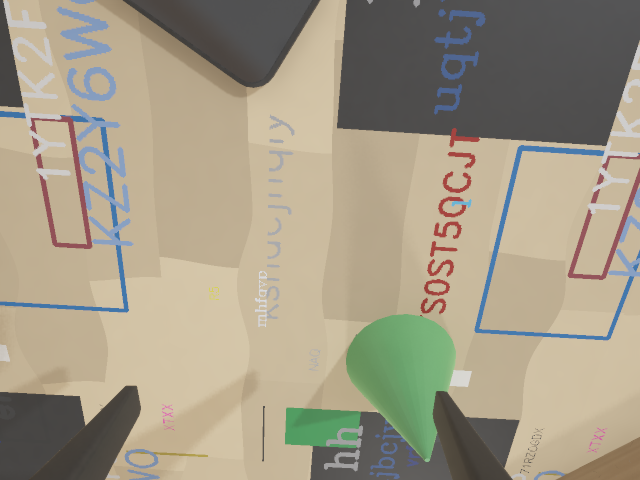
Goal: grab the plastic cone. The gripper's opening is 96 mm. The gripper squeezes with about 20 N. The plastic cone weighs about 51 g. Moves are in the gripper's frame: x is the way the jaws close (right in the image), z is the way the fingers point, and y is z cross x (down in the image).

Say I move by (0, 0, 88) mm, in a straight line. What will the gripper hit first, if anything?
The table

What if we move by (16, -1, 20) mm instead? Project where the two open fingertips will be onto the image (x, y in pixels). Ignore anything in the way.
(205, 356) and (465, 360)

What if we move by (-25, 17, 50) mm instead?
(134, 346) and (346, 350)

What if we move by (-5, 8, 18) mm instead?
(148, 378) and (406, 383)
